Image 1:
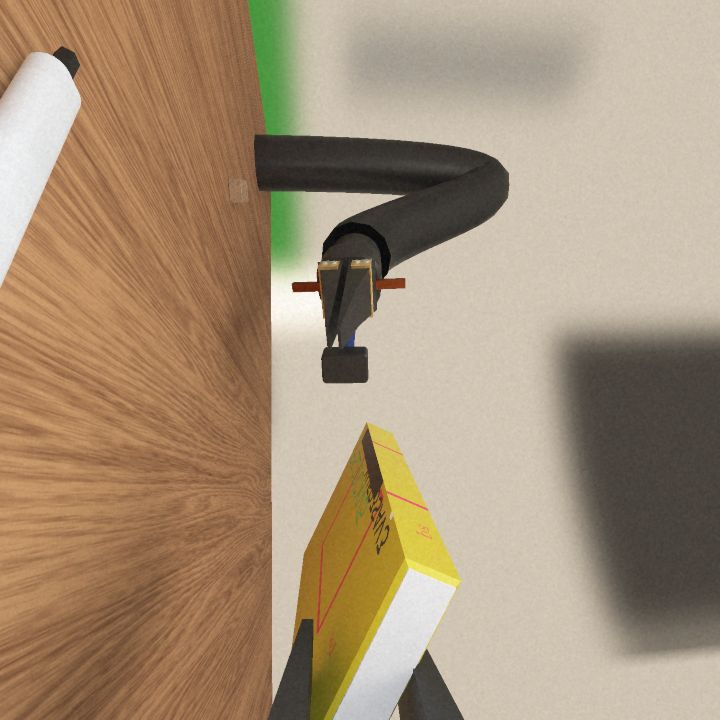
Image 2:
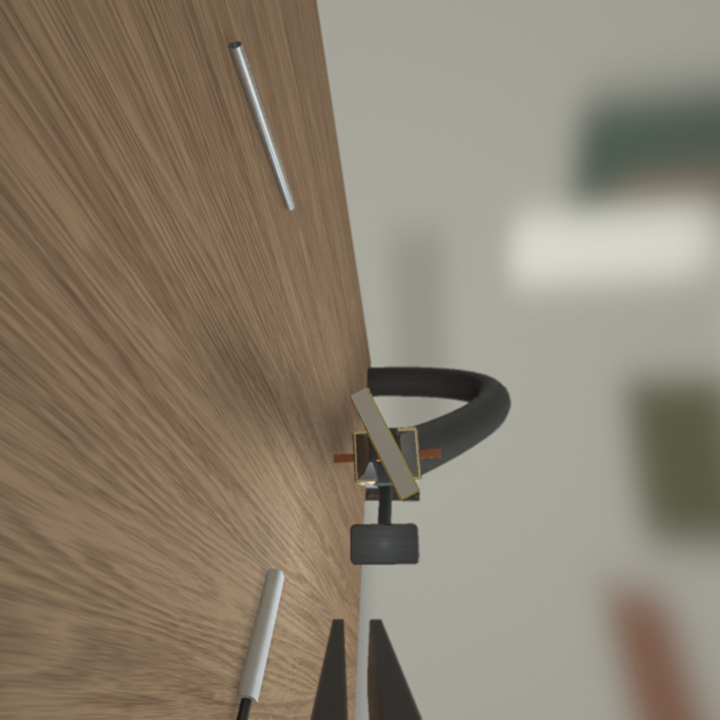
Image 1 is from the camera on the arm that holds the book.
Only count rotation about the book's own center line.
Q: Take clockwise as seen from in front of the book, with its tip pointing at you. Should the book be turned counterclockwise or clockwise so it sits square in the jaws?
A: clockwise
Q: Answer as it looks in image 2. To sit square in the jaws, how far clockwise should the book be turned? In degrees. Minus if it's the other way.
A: 23
